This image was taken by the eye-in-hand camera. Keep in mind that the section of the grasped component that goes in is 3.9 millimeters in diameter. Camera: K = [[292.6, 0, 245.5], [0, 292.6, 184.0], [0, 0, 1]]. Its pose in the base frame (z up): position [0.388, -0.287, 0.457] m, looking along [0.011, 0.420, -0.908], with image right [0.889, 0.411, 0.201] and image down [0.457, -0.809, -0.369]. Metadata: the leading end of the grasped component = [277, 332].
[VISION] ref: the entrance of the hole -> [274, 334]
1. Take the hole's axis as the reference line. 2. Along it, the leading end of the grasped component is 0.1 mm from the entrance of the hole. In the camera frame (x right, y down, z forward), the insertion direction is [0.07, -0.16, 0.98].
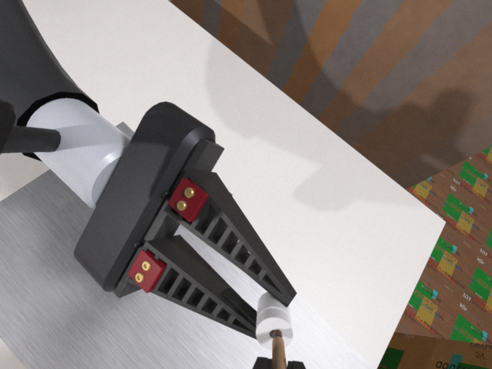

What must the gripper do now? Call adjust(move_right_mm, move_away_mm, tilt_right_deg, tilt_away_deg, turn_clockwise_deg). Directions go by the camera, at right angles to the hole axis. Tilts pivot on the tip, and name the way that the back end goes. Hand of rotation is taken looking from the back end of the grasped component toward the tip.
adjust(-1.4, 0.9, 0, 0, 0)
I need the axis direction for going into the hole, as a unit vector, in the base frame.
[0.00, 0.57, -0.82]
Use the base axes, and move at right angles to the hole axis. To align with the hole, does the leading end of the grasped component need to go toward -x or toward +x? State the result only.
-x
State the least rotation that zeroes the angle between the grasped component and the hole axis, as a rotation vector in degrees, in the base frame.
[0, 0, 0]
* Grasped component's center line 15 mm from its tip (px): [278, 357]
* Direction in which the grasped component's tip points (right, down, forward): [0.07, -0.16, 0.98]
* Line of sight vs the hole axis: 36°
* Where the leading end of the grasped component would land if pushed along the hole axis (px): [277, 332]
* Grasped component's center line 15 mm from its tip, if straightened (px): [278, 357]
